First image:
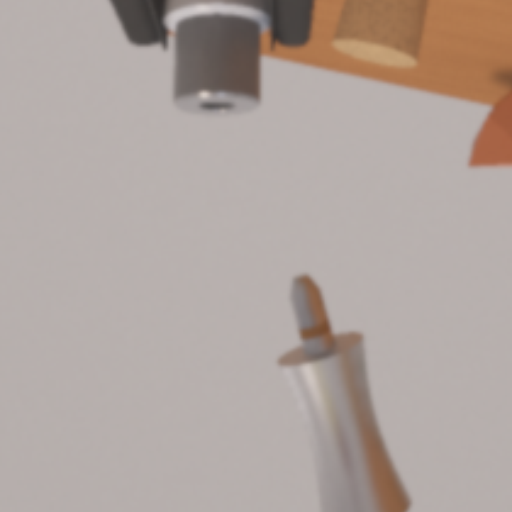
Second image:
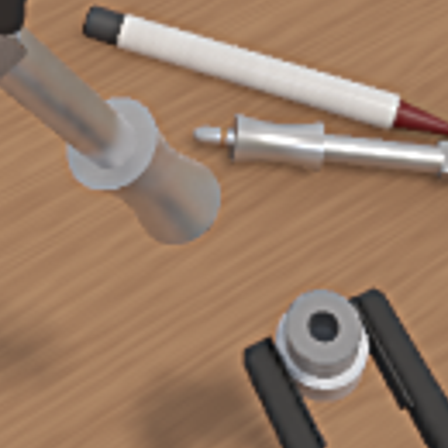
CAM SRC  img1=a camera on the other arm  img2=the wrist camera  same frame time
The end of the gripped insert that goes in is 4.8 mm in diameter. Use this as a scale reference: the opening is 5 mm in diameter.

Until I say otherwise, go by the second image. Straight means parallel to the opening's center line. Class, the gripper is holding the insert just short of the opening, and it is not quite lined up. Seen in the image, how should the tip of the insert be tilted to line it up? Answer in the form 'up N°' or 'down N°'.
up 3.3°

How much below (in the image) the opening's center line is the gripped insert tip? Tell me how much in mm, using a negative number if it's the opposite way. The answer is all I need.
-11.3
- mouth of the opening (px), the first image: (217, 106)
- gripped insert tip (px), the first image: (300, 276)
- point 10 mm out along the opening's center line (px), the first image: (216, 180)
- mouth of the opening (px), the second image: (323, 326)
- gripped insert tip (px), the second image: (204, 224)
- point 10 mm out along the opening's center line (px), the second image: (324, 311)
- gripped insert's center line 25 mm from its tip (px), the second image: (136, 165)
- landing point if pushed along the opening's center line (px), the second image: (213, 264)
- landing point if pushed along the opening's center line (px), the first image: (296, 130)
